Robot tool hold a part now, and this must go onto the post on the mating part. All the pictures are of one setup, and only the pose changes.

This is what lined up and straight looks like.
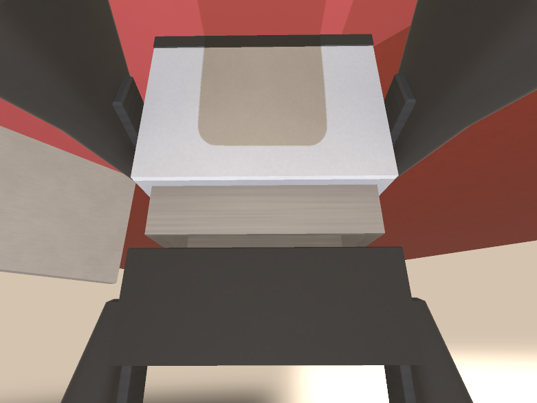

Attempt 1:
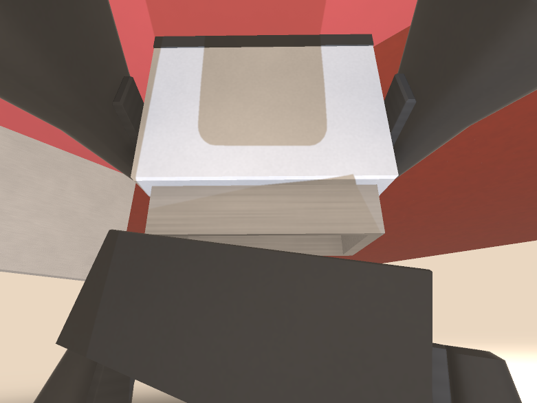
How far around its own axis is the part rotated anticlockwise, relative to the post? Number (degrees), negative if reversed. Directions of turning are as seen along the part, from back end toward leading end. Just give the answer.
23
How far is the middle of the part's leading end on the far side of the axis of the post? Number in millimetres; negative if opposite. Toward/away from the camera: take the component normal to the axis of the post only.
-16
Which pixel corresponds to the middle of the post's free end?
(264, 246)
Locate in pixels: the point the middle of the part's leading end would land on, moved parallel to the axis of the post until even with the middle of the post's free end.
(263, 230)
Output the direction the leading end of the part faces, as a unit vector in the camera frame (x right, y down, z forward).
[0.23, -0.89, 0.40]

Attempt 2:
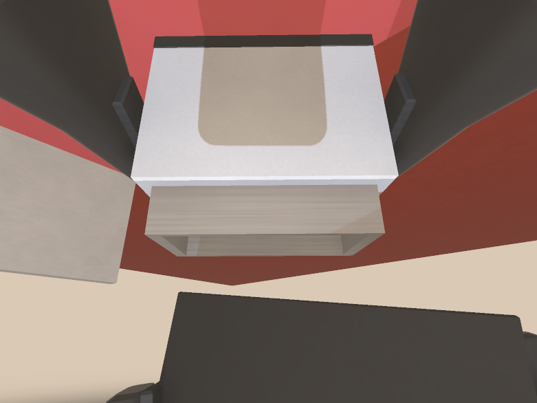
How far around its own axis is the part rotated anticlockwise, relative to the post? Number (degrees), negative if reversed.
30
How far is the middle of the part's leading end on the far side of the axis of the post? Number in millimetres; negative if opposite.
-9
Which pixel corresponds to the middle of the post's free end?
(264, 246)
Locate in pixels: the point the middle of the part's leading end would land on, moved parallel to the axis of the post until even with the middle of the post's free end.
(323, 236)
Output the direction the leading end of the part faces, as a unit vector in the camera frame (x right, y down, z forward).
[0.11, -0.91, 0.39]
